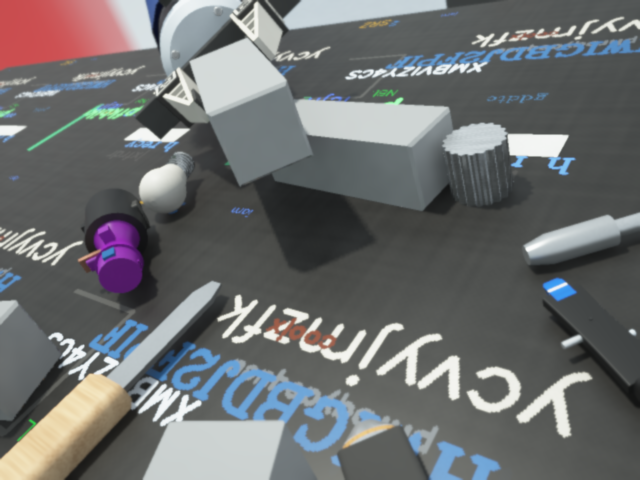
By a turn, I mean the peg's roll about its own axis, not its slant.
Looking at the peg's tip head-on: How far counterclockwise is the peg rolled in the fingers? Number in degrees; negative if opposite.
-22

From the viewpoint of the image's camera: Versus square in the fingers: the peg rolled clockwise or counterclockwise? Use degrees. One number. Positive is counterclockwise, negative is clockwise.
-22
